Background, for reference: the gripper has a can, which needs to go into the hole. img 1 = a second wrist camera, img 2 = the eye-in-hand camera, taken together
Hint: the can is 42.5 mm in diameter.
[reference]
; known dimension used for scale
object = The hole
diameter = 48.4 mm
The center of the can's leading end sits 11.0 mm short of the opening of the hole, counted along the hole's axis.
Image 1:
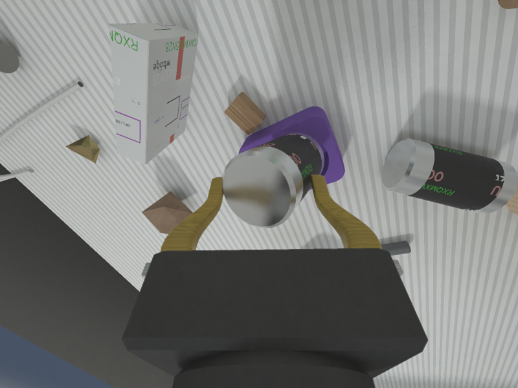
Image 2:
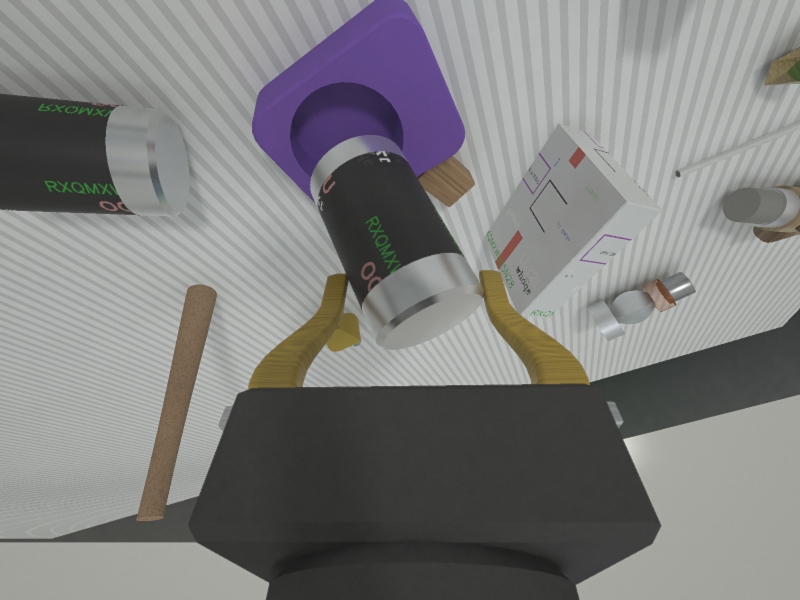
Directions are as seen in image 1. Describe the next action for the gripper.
Tilt the can's tail end 15 degrees to the right and 13 degrees further from the camera, pivoting on its leading end. Shift the can 8.5 mm further from the camera. Then guide it straight in.
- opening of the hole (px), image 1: (299, 163)
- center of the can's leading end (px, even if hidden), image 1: (297, 160)
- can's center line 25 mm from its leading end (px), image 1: (286, 168)
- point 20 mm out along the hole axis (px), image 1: (298, 175)
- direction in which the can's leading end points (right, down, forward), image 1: [0.42, -0.34, 0.84]
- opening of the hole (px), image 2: (348, 143)
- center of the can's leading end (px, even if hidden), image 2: (357, 174)
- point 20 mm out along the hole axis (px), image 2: (351, 169)
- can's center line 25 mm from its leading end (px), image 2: (379, 218)
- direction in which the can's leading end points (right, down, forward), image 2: [-0.41, -0.83, 0.37]
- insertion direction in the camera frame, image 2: [-0.16, -0.78, 0.61]
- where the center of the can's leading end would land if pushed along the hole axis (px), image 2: (355, 160)
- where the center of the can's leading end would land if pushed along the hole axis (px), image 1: (297, 153)

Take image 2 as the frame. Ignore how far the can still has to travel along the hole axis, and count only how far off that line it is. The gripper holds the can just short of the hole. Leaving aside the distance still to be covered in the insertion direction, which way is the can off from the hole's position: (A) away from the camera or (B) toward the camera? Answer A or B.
A
